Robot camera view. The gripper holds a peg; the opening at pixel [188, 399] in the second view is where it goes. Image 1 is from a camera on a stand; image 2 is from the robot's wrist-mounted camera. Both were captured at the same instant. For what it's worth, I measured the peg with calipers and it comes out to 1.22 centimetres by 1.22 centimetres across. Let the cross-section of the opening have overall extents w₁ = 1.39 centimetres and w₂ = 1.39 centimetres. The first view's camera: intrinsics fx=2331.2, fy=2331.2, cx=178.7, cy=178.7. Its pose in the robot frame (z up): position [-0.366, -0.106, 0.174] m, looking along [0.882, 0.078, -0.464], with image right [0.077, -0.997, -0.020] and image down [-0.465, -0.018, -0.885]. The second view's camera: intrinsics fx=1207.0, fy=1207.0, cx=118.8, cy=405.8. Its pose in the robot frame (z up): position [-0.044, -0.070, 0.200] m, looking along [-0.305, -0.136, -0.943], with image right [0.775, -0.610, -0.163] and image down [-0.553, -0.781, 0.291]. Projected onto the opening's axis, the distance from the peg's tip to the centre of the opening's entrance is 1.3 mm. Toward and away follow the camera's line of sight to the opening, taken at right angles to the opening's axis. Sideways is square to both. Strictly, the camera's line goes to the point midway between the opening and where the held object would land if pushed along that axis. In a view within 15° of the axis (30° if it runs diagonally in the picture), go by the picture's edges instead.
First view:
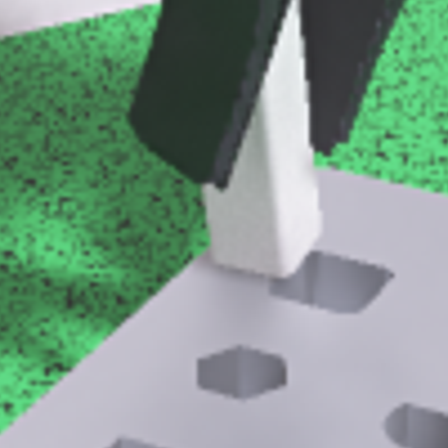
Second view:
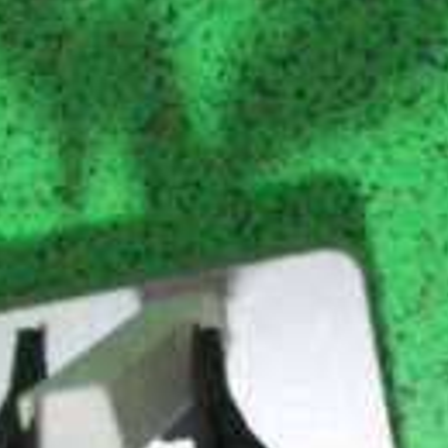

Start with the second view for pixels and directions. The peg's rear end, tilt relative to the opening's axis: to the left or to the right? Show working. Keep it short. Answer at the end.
Leading end at (188, 332)
30 mm back along its center line: (124, 389)
If it were straight, that would be at (164, 384)
The difference has a component of 35.7 px to the left
At about 7.46 px/mm, that's 35.7 / 7.46 = 4.8 mm
Its rear end leans asin(4.8 / 30) = 9° that way, so its leading end points to the right
So: Left
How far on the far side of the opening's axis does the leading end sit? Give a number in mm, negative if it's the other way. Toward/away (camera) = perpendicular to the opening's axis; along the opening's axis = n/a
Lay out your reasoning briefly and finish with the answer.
The second view: leading end at (188, 332), opening at (188, 399)
The first view: leading end at (267, 246), opening at (331, 282)
Let g be the gap along the axis, d the offset away from the second view's camera, and s the offset to the right in the second view
s ≈ -4.0 mm
In the second view it looks -9.9 mm out along the axis: 0.31 g + 0.95 d + 0.03 s = -9.9
In the first view it looks 4.7 mm out along the axis: 0.86 g - 0.44 d + 0.25 s = 4.7
Solving: g = 1.2 mm, d = -10.7 mm
So: -10.7
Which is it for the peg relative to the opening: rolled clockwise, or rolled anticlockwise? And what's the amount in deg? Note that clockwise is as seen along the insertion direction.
Anticlockwise, 3 degrees
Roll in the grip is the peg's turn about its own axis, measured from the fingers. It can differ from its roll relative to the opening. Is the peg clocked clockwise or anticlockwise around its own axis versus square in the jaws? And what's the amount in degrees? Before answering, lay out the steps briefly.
Across its leading end, its midline runs from (180, 298) to (197, 365)
Square in the fingers, that would run from (189, 297) to (188, 365)
So it's rolled about 16° anticlockwise
So: Anticlockwise, 16 degrees
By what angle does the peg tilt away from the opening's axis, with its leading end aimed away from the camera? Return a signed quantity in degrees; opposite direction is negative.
-6
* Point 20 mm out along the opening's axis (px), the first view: (332, 150)
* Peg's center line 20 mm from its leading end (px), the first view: (253, 129)
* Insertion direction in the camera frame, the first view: [0.02, 0.89, 0.46]
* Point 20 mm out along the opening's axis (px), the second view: (173, 438)
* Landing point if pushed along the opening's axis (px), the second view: (189, 330)
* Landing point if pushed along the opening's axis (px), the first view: (267, 254)
